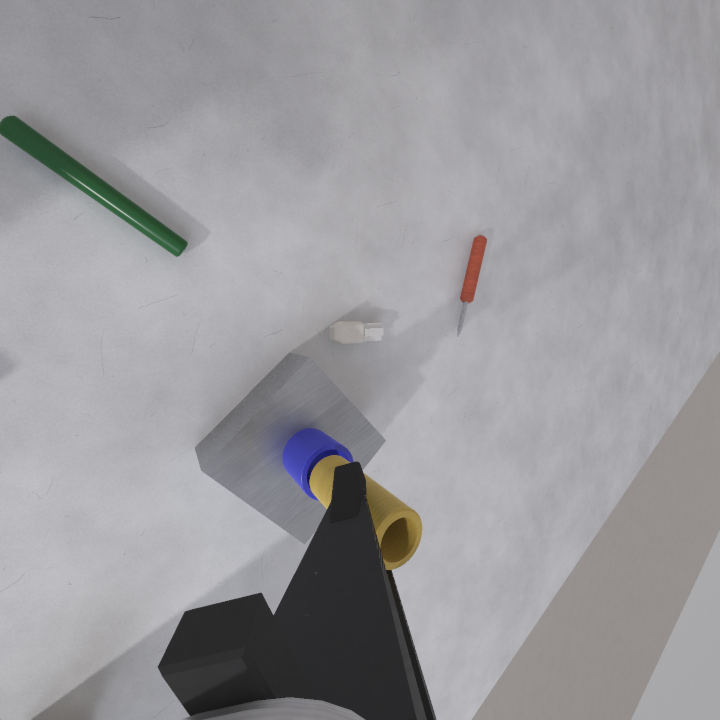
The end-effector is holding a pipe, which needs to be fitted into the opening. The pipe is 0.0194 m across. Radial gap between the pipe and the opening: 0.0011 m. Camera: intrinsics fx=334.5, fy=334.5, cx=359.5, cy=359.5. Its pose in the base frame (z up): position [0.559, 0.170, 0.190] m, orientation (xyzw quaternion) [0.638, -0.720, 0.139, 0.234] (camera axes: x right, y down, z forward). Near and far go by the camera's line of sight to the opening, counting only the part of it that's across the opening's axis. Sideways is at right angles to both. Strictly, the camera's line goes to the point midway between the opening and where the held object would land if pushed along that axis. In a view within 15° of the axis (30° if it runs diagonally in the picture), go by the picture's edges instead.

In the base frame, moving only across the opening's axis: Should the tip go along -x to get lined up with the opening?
Yes
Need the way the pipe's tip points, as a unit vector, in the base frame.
[0.00, 0.00, -1.00]
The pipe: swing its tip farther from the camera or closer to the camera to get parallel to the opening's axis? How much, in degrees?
0.1° closer
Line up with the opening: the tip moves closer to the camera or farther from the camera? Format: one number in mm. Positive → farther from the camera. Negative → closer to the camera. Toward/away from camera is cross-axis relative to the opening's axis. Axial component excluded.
3.9
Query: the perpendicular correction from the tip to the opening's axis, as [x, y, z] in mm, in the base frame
[-2.5, -3.2, 0.0]
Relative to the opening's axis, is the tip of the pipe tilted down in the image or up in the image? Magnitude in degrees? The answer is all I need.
0.2° up
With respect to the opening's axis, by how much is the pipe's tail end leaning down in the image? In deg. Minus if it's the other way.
0.2
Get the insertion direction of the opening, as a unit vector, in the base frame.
[0.00, 0.00, -1.00]
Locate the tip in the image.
(330, 477)
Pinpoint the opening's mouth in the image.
(328, 472)
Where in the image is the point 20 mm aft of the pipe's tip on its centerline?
(353, 498)
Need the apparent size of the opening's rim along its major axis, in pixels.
49
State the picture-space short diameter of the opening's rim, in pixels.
39
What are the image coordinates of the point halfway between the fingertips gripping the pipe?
(362, 507)
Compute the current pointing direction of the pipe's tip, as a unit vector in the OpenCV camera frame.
[-0.51, -0.10, 0.85]
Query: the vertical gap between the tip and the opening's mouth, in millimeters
8.7
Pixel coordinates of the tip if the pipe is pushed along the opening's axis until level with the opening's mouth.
(322, 469)
